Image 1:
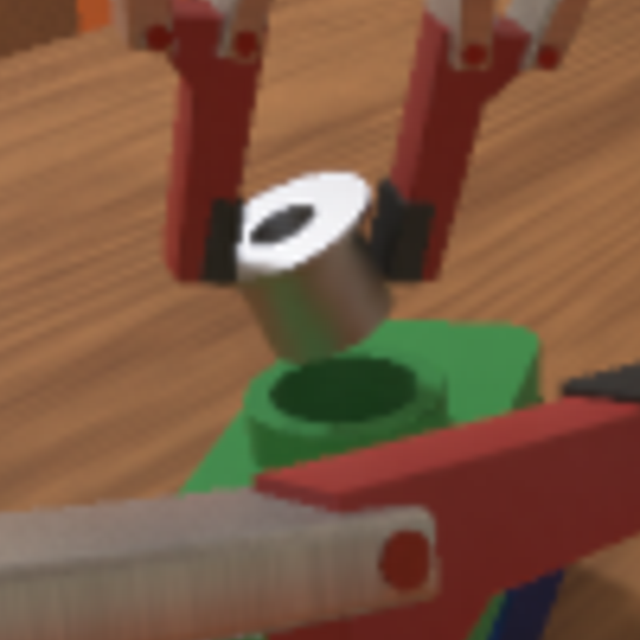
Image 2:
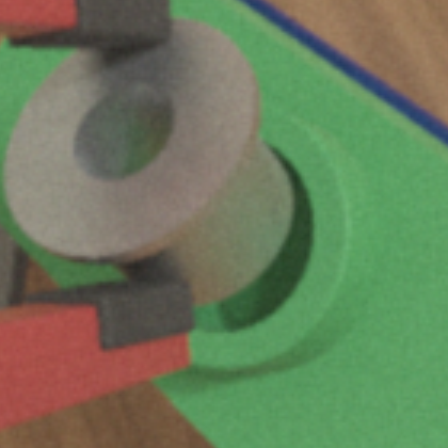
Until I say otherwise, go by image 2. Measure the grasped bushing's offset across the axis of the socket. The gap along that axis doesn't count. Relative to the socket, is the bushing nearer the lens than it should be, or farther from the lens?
Nearer
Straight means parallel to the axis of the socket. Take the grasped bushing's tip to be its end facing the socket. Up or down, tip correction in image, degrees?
Up 20.0°
